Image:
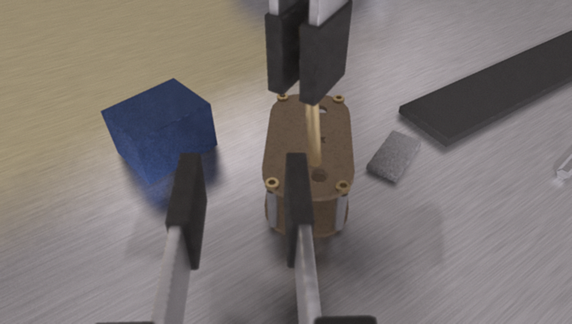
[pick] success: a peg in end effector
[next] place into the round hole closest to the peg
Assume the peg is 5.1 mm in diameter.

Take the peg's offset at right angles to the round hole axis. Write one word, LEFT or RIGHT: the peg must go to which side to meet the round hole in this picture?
RIGHT
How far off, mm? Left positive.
1.8 mm
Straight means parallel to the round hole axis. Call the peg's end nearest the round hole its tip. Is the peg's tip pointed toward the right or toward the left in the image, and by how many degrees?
Toward the right, 5°
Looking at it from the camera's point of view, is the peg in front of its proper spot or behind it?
behind
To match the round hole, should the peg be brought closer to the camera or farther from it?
Closer
